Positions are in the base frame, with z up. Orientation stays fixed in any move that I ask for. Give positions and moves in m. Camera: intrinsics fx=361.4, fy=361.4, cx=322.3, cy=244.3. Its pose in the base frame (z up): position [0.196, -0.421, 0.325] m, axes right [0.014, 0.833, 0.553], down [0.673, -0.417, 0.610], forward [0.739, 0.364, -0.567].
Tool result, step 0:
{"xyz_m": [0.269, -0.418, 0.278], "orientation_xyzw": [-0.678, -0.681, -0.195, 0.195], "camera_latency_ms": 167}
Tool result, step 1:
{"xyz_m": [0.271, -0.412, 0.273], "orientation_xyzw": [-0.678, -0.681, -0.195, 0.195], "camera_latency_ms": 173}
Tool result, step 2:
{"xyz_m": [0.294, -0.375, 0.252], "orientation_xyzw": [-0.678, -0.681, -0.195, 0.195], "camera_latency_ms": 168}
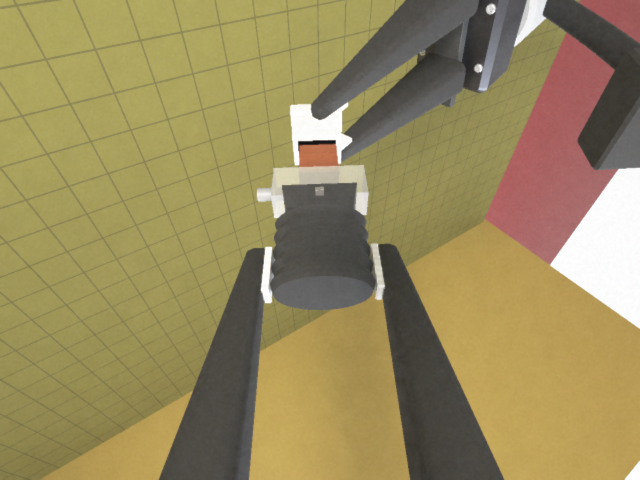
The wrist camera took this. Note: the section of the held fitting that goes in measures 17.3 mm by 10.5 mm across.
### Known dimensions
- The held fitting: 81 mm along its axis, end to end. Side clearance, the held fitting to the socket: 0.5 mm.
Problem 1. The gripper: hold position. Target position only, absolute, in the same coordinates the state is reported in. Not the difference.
[0.294, -0.375, 0.252]
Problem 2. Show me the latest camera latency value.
168 ms
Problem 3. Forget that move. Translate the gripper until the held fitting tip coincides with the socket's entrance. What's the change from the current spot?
[0.000, 0.001, -0.002]
